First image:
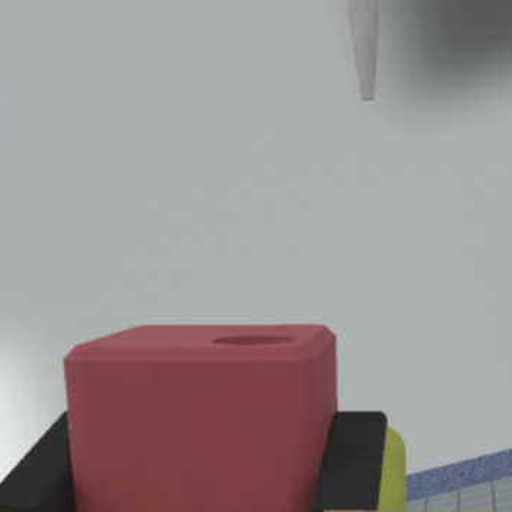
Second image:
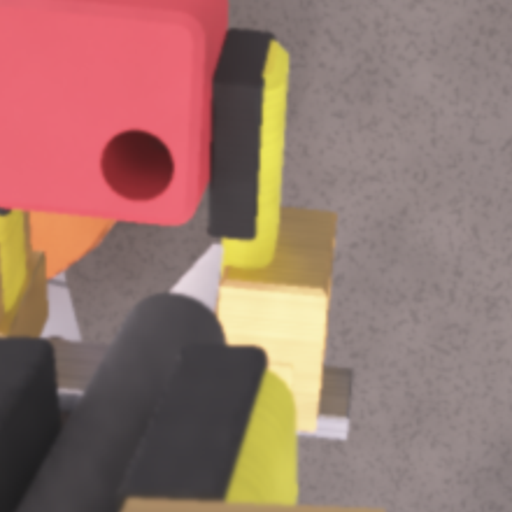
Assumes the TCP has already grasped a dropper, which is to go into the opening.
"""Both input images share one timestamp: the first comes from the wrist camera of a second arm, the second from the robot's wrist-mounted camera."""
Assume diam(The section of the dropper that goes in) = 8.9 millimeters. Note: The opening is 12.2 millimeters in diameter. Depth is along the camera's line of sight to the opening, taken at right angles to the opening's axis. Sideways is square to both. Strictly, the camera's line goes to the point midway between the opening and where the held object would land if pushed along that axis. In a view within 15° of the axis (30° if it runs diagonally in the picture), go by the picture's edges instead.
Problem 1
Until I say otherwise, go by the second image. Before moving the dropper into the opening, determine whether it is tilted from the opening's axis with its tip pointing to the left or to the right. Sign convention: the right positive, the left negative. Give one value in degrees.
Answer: +1.6
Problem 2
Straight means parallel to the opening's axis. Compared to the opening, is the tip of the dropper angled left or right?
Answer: Right.
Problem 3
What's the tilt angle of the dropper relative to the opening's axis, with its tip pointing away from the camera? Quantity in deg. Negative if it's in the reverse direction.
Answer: -2.3
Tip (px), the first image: (367, 99)
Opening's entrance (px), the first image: (254, 340)
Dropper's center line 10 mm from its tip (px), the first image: (363, 19)
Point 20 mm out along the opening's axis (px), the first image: (248, 198)
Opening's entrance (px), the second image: (137, 165)
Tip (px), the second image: (217, 249)
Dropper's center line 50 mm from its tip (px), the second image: (146, 401)
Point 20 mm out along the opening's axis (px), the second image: (115, 201)
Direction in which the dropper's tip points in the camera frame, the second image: [0.06, -0.43, 0.90]
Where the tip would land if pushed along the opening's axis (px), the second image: (240, 185)
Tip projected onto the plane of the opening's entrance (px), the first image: (370, 341)
